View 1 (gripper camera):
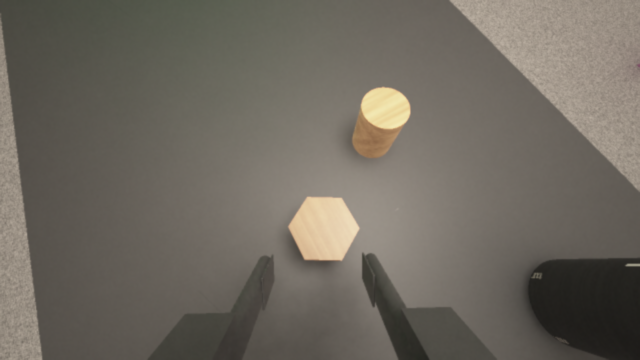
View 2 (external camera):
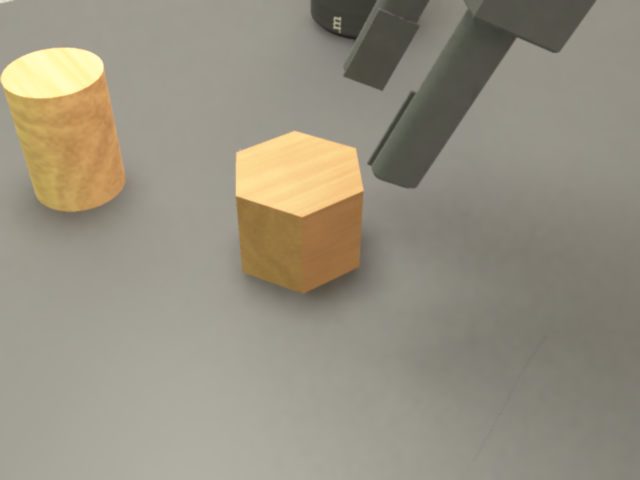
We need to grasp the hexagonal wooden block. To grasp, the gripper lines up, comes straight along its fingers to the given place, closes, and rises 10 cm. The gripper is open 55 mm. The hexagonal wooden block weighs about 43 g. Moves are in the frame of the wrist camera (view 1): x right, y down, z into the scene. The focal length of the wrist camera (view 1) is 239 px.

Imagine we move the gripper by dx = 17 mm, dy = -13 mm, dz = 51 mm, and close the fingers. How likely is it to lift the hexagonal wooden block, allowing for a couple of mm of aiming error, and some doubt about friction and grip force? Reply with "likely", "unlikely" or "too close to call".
unlikely

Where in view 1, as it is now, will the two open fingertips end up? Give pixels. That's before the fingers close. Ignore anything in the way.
(306, 229) and (371, 227)

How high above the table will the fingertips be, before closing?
16 mm

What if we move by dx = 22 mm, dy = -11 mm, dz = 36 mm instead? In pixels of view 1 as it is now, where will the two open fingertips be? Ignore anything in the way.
(311, 236) and (382, 234)

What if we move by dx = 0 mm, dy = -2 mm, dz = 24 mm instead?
(280, 253) and (356, 251)

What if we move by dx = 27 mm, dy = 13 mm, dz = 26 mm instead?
(317, 272) and (391, 271)

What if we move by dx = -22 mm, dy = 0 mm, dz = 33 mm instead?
(253, 251) and (325, 249)

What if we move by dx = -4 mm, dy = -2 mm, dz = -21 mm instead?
(259, 278) and (361, 276)

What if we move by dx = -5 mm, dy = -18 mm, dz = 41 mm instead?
(278, 225) and (347, 224)

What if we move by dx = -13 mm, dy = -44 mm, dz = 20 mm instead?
(261, 194) and (339, 193)

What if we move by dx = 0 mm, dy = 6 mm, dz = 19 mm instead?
(279, 266) and (357, 264)
